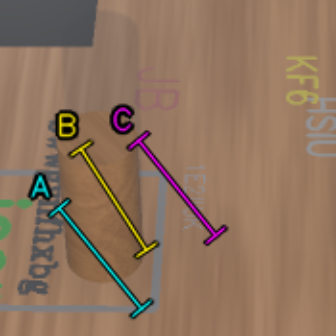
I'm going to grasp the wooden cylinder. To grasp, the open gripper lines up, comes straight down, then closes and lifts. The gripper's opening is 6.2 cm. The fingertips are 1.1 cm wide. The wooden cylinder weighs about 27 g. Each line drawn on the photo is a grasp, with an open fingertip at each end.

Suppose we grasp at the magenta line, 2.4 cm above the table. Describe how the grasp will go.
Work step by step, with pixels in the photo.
Open fingertips: (138, 140) and (215, 235)
Way in: clear.
Between the pads: nothing. They close 1.1 cm to the side of it.
Answer: The fingers miss it, and close on air.
